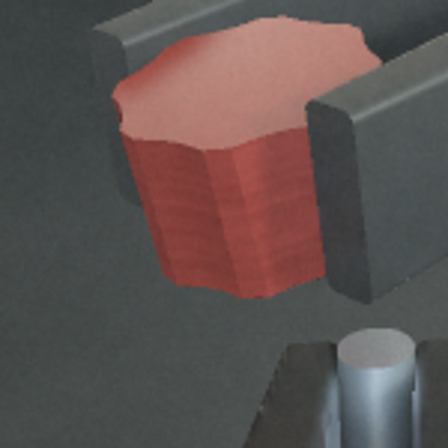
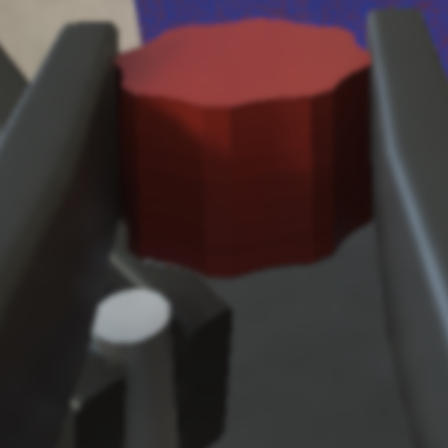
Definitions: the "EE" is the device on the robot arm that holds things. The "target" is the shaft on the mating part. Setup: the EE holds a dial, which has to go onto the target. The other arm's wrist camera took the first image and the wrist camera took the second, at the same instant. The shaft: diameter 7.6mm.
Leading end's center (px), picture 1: (281, 220)
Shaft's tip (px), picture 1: (376, 348)
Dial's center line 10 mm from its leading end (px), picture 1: (260, 135)
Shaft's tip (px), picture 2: (131, 315)
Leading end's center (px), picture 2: (247, 216)
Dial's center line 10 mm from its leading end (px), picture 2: (245, 120)
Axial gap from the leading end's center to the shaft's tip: 10 mm
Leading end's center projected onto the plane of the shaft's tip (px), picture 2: (250, 302)
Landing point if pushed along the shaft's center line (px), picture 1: (286, 312)
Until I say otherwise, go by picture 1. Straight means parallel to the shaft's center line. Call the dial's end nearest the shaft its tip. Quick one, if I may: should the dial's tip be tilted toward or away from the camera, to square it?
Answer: Toward
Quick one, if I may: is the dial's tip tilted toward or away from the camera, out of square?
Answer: Away
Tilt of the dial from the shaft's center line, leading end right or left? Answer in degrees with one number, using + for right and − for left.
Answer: +8
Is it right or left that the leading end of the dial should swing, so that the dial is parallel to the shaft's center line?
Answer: Left
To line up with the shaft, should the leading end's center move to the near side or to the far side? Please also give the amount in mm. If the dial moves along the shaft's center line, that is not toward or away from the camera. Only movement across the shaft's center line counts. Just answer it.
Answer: 8 mm to the near side
